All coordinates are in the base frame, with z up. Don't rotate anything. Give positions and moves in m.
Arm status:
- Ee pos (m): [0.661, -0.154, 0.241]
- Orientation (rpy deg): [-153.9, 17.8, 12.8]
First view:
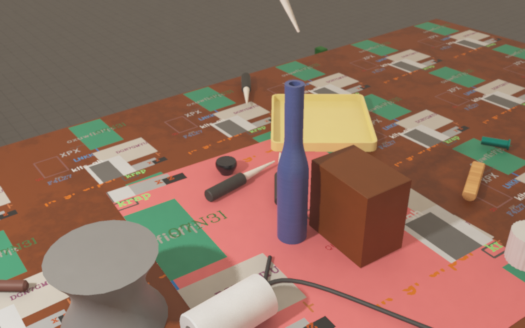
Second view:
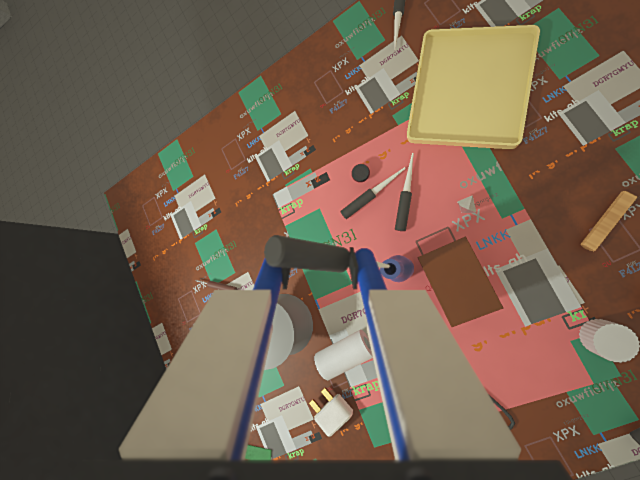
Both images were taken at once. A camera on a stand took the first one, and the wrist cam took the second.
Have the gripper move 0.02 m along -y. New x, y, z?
[0.661, -0.174, 0.241]
